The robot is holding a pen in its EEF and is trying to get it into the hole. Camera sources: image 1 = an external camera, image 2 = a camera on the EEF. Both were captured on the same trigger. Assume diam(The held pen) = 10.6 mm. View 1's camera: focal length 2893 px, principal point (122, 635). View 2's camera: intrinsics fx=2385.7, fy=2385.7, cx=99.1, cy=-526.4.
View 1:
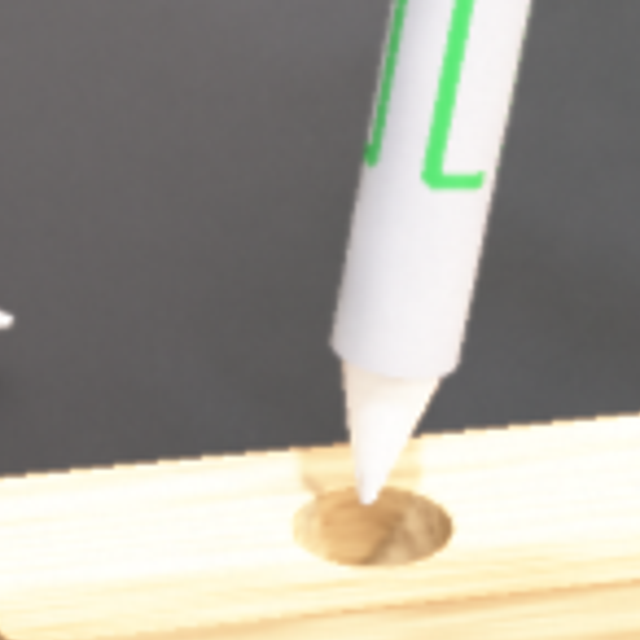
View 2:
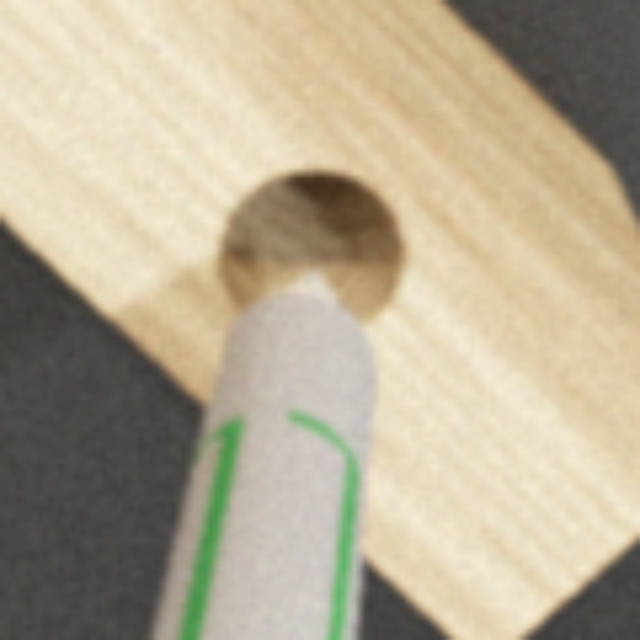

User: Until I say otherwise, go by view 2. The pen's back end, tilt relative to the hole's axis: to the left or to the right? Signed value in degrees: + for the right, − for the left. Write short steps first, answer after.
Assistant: Leading end at (313, 280)
30 mm back along its center line: (279, 490)
If it were straight, that would be at (357, 533)
The difference has a component of 69.9 px to the left
At about 16.53 px/mm, that's 69.9 / 16.53 = 4.2 mm
Its back end leans asin(4.2 / 30) = 8° that way, so its leading end points to the right
Answer: -8
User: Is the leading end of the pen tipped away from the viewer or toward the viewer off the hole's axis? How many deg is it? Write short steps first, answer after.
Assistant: Leading end at (313, 280)
30 mm back along its center line: (279, 490)
If it were straight, that would be at (357, 533)
The difference has a component of 49.8 px toward the viewer
At about 15.0 px/mm, that's 49.8 / 15.0 = 3.3 mm
Its back end leans asin(3.3 / 30) = 6° that way, so its leading end points away from the viewer
Answer: away, 6 deg
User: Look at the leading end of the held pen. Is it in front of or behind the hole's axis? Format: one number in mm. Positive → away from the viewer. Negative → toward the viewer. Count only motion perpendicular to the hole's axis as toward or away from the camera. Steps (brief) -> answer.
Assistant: View 2: leading end at (313, 280), hole at (311, 259)
View 1: leading end at (365, 501), hole at (371, 523)
Let g be the gap along the axis, d the offset away from view 2's camera, and s the offset to the right in view 2
s ≈ -0.1 mm
In view 2 it looks 1.5 mm out along the axis: 0.48 g + 0.88 d = 1.5
In view 1 it looks 1.8 mm out along the axis: 0.86 g + 0.19 d - 0.48 s = 1.8
Solving: g = 1.9 mm, d = 0.7 mm
Answer: +0.7
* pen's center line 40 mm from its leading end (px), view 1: (451, 49)
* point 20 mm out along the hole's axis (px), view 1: (375, 313)
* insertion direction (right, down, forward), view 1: [0.03, 0.84, 0.55]
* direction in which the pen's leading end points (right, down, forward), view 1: [-0.13, 0.87, 0.48]
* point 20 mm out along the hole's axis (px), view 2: (338, 412)
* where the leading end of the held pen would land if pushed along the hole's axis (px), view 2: (311, 267)
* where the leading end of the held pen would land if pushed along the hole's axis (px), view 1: (365, 521)
